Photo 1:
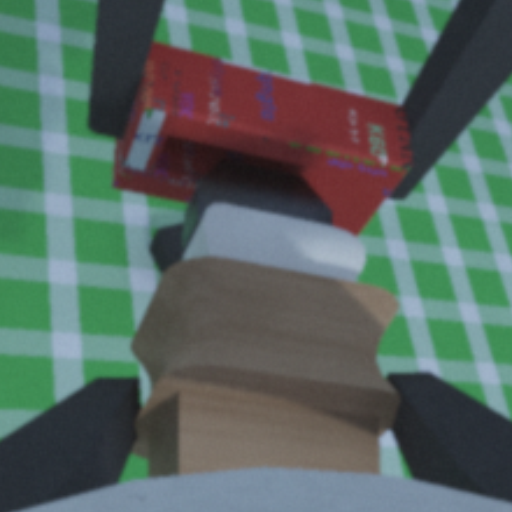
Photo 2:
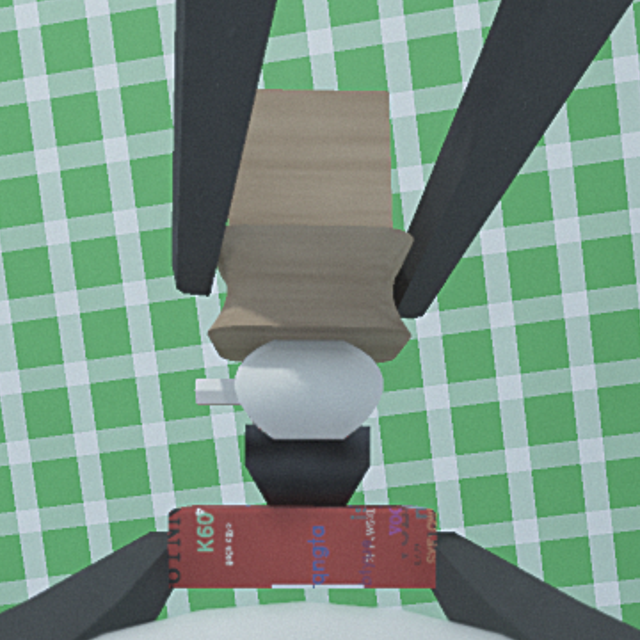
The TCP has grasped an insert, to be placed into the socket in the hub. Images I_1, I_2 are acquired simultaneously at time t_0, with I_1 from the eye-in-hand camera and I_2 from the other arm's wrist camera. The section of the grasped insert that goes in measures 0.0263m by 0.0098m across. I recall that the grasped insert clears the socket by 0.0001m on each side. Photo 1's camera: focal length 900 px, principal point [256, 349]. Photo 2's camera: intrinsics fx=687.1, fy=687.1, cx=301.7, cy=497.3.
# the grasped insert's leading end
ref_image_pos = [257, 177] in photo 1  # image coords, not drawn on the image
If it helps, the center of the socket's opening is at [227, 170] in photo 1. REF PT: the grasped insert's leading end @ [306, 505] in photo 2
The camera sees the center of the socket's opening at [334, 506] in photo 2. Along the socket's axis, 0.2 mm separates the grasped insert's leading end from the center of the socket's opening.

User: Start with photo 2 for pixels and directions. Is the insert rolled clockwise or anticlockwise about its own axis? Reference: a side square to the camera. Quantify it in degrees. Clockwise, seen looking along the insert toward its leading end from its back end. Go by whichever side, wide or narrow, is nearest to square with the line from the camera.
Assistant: Anticlockwise, 1 degree

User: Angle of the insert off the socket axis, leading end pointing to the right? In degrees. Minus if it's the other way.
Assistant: -1

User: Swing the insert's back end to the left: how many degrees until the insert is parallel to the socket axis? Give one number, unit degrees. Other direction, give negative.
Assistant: 1

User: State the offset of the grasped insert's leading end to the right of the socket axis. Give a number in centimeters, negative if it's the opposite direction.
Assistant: -0.60

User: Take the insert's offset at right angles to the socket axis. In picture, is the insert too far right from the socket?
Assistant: No

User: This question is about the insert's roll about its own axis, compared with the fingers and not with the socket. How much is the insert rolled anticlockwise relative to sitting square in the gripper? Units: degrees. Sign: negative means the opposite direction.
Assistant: -20

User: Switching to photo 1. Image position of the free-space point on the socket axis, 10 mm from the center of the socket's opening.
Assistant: [228, 212]

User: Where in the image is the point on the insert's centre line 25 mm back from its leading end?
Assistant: [259, 285]

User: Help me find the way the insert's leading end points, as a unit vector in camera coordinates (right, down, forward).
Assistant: [-0.01, -0.88, 0.48]

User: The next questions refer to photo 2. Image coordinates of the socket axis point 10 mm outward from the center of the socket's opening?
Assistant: [334, 460]

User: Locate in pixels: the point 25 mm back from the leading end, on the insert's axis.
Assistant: [307, 390]

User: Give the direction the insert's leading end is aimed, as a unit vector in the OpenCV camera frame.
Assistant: [-0.01, 1.00, 0.01]

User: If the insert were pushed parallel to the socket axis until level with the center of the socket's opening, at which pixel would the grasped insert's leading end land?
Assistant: [306, 506]

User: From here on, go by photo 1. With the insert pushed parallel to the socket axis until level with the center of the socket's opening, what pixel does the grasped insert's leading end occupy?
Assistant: [257, 176]

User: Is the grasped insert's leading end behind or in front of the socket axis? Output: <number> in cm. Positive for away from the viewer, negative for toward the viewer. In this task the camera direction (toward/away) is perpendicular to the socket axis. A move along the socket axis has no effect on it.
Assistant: 0.19

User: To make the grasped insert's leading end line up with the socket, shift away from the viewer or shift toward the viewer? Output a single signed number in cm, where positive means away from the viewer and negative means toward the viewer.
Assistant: -0.19
